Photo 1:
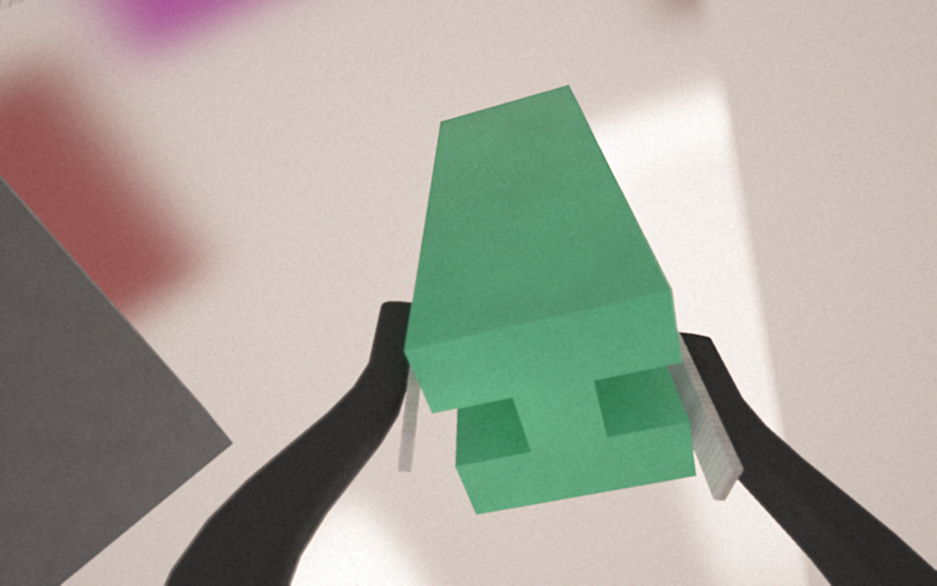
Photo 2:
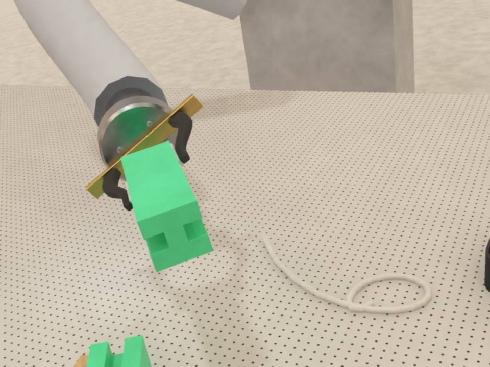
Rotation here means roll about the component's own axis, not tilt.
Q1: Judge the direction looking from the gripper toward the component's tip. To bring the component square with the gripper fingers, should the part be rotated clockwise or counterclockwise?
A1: Clockwise
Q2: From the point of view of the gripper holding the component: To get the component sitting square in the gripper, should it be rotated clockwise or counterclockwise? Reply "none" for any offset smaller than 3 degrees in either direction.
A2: Clockwise
